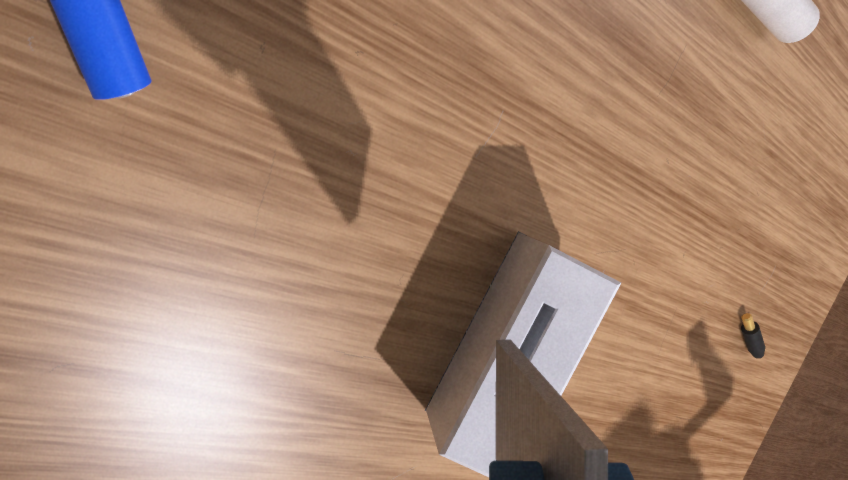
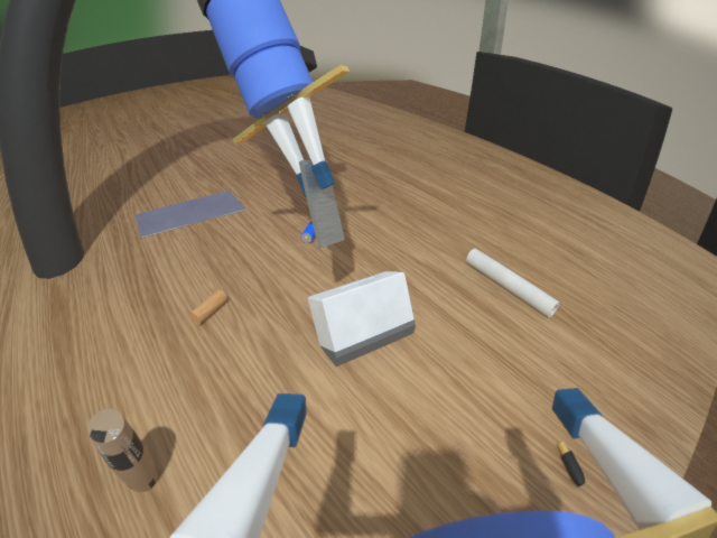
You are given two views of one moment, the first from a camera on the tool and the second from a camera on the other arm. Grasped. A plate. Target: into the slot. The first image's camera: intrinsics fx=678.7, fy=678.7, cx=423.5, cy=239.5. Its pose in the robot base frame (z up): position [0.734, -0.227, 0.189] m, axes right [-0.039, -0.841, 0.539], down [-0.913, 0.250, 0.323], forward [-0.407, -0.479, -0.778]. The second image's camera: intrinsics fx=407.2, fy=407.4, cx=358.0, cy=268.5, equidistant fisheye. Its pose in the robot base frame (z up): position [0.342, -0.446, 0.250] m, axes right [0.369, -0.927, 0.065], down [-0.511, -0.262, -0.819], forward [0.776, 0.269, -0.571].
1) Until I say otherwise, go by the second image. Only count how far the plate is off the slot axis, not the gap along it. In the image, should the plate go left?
No
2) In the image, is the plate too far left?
Yes
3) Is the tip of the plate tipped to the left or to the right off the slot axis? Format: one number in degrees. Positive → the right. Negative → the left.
0.0
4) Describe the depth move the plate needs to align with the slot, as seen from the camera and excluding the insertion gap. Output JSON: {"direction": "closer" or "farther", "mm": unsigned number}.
{"direction": "closer", "mm": 7}
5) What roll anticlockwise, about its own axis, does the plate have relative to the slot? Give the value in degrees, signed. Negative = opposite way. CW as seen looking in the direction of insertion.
+27.8
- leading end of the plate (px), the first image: x=502, y=399
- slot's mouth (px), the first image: x=526, y=352
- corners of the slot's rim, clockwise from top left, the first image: x=544, y=303, x=556, y=309, x=507, y=400, x=496, y=394
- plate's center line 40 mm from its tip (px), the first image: x=541, y=460
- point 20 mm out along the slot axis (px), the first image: x=542, y=369
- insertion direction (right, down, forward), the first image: [-0.10, -0.11, 0.99]
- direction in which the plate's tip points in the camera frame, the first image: [-0.10, -0.11, 0.99]
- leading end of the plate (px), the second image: x=332, y=244
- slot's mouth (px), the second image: x=358, y=282
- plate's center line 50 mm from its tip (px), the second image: x=319, y=187
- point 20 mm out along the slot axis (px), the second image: x=353, y=259
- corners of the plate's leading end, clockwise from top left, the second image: x=318, y=248, x=341, y=240, x=344, y=239, x=322, y=247
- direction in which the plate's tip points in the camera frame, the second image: [0.22, 0.96, 0.15]
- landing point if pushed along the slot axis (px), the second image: x=341, y=284
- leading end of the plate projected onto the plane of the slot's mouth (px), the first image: x=479, y=361
